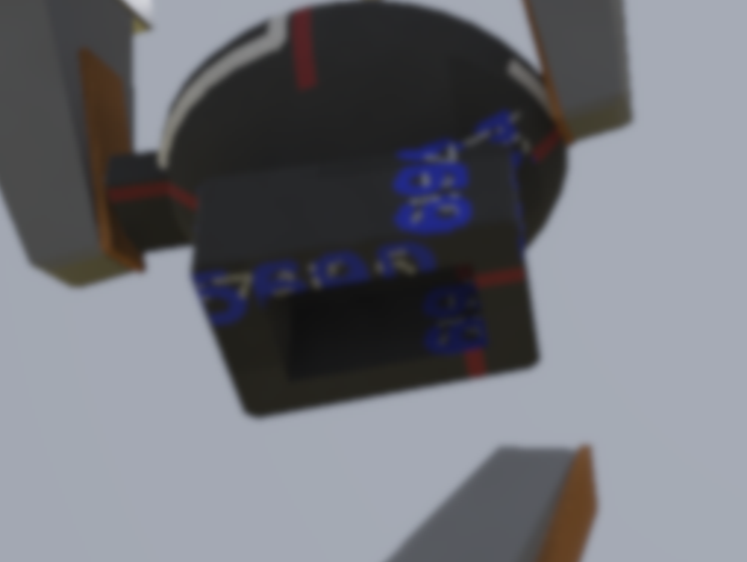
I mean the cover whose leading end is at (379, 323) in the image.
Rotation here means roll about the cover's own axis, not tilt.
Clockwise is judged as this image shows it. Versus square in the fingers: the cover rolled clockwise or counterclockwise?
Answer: Clockwise

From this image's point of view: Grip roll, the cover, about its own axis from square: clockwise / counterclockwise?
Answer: Clockwise

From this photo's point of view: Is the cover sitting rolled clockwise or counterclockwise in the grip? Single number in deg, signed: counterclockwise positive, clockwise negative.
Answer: -11
